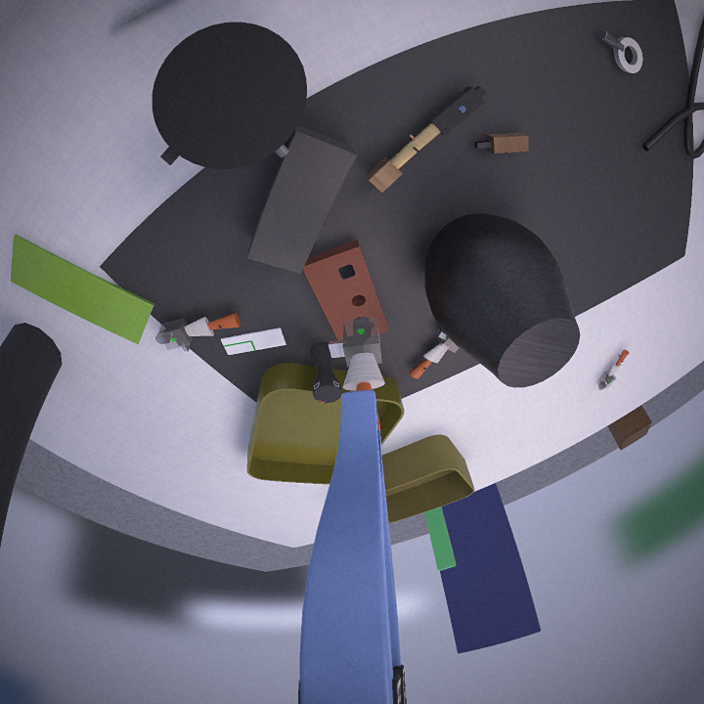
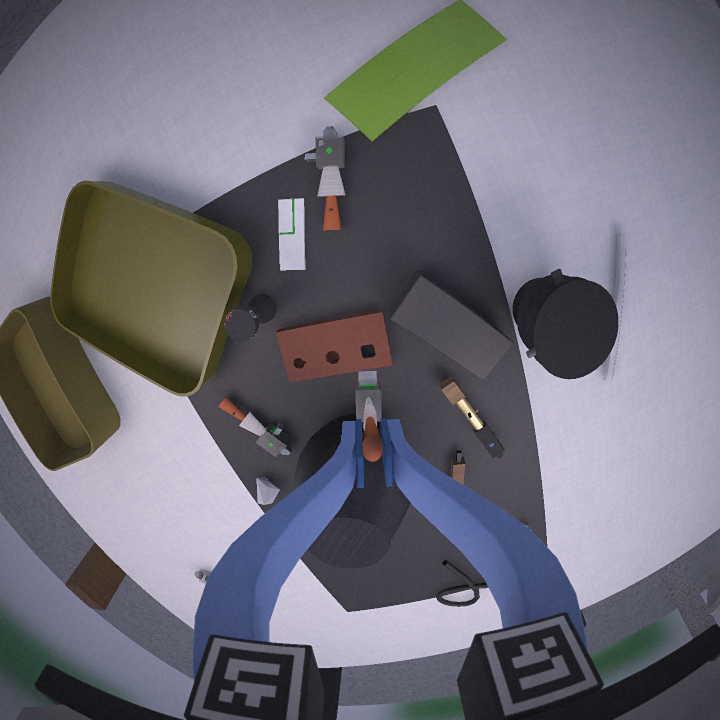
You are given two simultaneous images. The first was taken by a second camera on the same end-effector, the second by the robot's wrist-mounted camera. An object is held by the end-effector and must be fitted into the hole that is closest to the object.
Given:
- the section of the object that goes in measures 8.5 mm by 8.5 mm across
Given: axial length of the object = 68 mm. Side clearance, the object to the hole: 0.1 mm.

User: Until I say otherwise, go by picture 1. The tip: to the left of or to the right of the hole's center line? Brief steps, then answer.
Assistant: Tip at [361, 320], hole at [346, 272]
Gap along the axis ≈ 51.3 mm
Pushed straight in, it lands at [349, 269]
Its miss has a component of 3.4 px to the right
Scale that way ≈ 1.58 px/mm
Offset = 3.4 / 1.58 = 2.2 mm
So: Right
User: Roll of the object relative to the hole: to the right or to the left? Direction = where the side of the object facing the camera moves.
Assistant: Right
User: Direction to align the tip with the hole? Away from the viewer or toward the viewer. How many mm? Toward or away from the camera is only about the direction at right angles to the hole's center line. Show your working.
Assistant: Picture 1: tip at [361, 320], hole at [346, 272]
Picture 2: tip at [366, 387], hole at [368, 351]
Let g be the gap along the axis, d the offset away from picture 1's camera, and s the offset to the right in picture 1
s ≈ 2.2 mm
In picture 1 it looks 26.0 mm out along the axis: 0.53 g + 0.85 d - 0.01 s = 26.0
In picture 2 it looks 1.6 mm across the axis (right is positive): -0.99 d + 0.16 s = 1.6
Solving: g = 51.1 mm, d = -1.3 mm
So: Away, 1.3 mm
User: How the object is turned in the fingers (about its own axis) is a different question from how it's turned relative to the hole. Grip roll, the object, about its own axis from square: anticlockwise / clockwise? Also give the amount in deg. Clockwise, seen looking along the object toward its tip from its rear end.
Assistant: 0°
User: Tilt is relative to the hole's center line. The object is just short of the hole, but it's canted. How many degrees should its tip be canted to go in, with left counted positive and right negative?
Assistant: +6°
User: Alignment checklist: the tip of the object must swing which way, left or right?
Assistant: left
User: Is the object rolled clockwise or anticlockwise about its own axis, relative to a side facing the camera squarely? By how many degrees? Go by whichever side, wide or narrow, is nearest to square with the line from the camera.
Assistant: Anticlockwise, 6°
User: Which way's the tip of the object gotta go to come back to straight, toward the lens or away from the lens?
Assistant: Toward
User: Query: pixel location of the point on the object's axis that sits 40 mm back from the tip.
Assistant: [363, 375]
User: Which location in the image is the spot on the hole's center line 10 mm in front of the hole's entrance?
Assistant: [348, 280]
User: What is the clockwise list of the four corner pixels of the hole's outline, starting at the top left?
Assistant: [338, 268], [351, 264], [355, 275], [342, 279]
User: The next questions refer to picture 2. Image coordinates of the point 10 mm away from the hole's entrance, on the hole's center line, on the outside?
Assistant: [367, 356]
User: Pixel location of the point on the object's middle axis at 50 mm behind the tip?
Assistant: [370, 427]
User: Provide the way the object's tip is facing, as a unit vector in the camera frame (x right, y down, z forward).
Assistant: [-0.01, -0.25, 0.97]
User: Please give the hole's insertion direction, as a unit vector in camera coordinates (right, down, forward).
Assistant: [0.06, -0.37, 0.93]
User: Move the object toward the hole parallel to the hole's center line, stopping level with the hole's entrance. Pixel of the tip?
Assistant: [370, 354]
